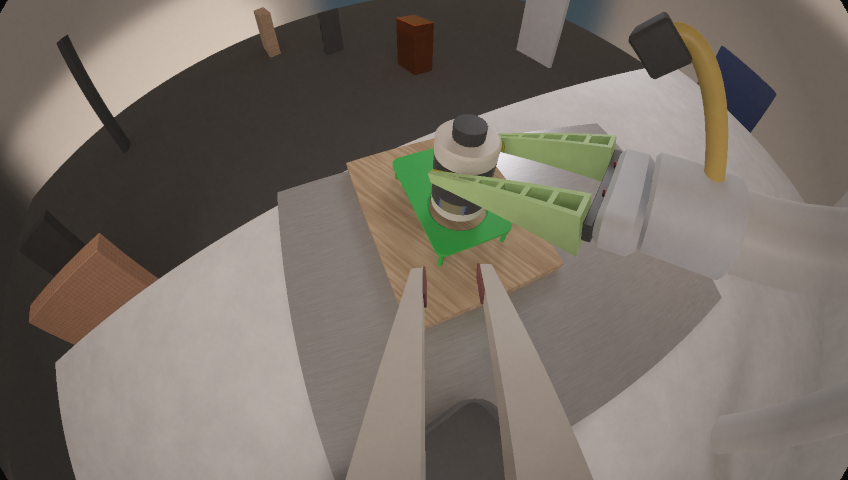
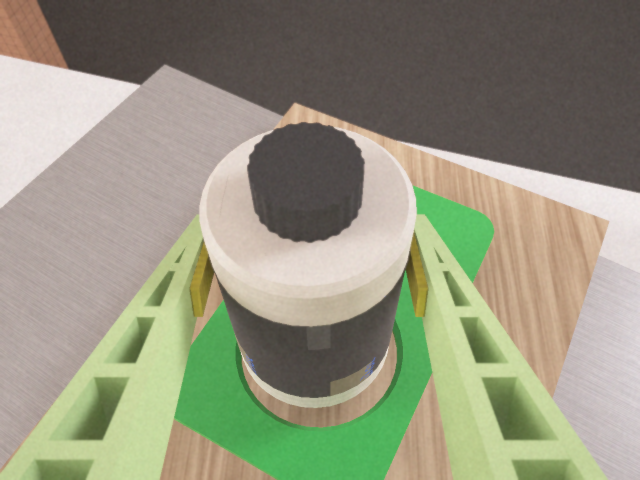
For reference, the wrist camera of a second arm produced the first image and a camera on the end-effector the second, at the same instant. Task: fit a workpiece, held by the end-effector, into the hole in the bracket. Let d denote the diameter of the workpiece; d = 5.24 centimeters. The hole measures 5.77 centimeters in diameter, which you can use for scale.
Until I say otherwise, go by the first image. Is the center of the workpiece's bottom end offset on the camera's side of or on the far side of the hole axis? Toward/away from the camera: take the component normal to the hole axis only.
camera's side
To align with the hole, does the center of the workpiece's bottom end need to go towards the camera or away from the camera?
away
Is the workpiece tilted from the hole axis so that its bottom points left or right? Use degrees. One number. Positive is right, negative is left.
0
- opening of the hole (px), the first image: [458, 205]
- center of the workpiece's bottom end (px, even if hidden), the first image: [458, 200]
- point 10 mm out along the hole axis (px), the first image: [459, 198]
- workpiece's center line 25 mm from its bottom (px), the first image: [461, 183]
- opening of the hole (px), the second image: [319, 346]
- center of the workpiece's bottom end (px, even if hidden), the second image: [314, 336]
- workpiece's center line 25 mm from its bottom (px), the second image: [313, 303]
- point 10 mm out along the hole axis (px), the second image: [318, 335]
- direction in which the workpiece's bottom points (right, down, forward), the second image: [0.01, 0.56, 0.83]
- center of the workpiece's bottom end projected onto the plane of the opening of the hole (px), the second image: [315, 346]
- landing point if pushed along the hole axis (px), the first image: [457, 205]
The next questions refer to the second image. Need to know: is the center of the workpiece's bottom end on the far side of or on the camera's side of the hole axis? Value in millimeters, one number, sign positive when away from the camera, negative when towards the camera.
0.2
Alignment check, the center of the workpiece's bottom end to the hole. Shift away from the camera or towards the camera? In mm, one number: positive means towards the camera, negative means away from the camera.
0.2
